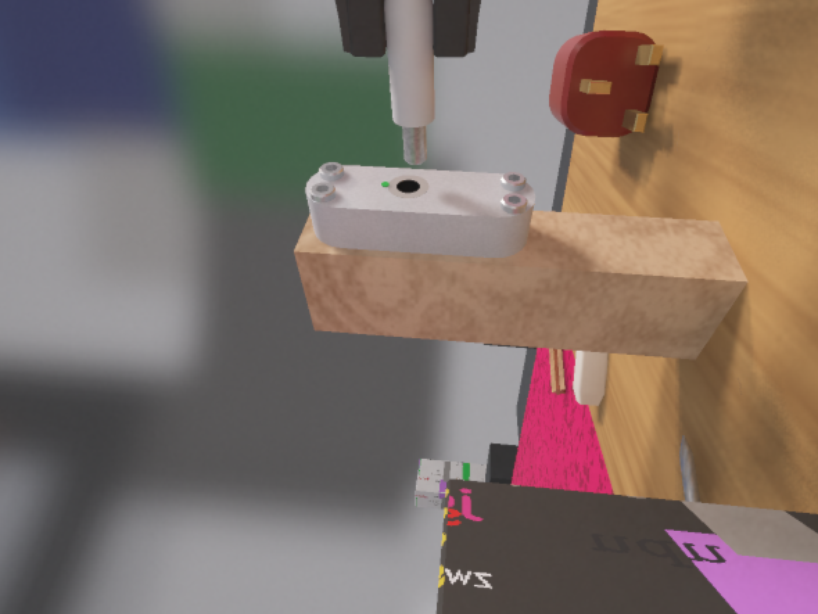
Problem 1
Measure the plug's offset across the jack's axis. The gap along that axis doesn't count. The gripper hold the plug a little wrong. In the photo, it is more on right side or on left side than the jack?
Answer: Right side
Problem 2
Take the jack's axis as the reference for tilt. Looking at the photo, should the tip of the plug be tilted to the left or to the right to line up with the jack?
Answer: To the left.
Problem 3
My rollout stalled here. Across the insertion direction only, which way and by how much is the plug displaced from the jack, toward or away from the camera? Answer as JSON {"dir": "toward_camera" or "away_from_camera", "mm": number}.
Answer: {"dir": "away_from_camera", "mm": 1.0}
